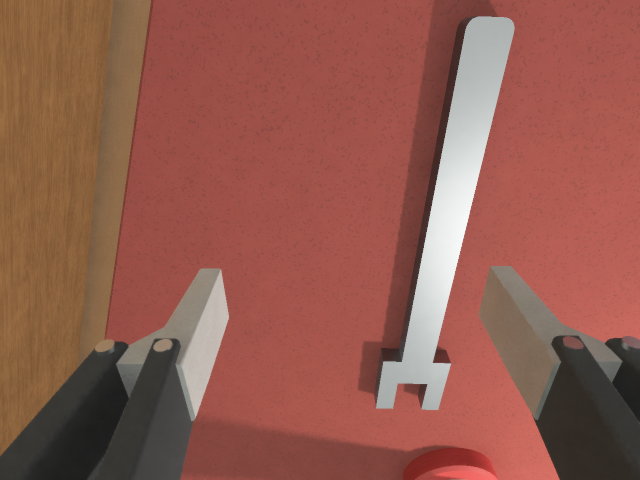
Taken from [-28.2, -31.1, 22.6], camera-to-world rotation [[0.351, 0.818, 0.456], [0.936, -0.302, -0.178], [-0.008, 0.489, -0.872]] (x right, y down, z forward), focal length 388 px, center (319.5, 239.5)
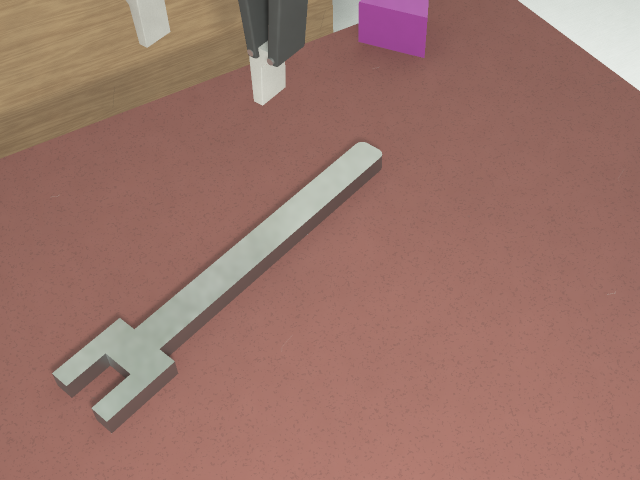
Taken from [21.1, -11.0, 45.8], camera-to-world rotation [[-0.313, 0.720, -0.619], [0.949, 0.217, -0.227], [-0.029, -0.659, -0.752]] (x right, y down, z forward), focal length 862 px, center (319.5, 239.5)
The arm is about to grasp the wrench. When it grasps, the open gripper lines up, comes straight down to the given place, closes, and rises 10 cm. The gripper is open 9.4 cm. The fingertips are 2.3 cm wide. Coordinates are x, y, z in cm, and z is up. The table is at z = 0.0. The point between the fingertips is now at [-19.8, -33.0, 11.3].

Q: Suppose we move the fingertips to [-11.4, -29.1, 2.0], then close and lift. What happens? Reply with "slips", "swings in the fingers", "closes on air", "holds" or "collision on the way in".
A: closes on air

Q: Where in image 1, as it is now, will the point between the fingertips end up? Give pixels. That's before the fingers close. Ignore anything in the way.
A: [440, 286]

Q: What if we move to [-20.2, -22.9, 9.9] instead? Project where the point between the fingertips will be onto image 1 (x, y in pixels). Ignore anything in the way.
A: [626, 177]

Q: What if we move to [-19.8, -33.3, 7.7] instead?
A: [342, 245]

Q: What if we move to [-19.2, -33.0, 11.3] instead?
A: [358, 304]

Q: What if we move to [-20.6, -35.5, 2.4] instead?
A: [296, 199]
